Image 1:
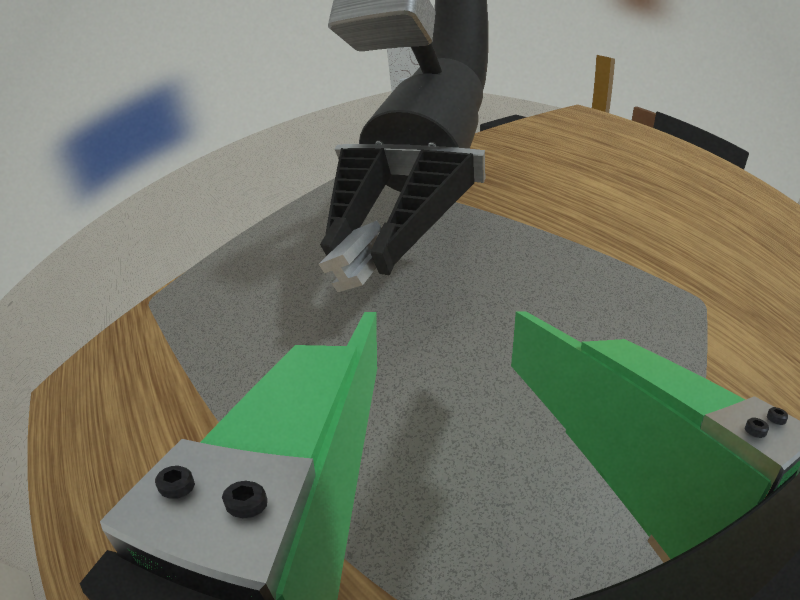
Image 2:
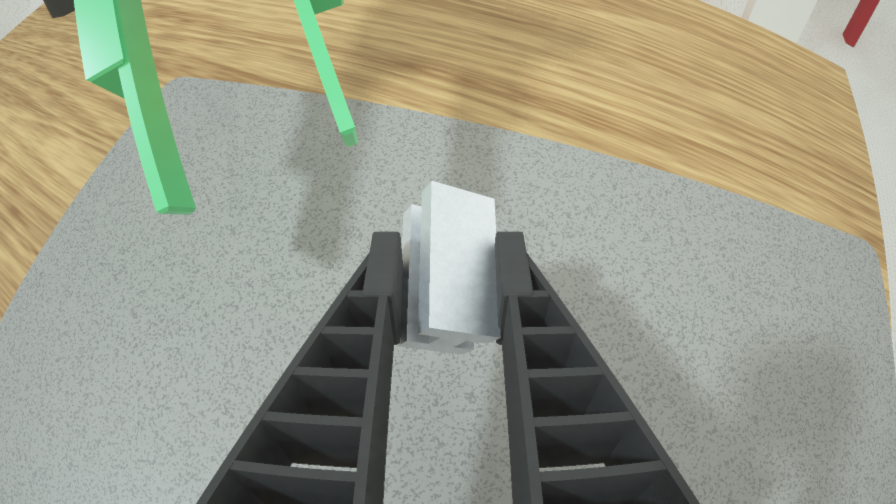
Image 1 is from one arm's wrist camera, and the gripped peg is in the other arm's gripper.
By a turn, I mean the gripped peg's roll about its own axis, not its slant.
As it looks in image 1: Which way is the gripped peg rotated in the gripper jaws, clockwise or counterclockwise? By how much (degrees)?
Counterclockwise, 27.2 deg

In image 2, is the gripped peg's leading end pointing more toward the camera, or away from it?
Away
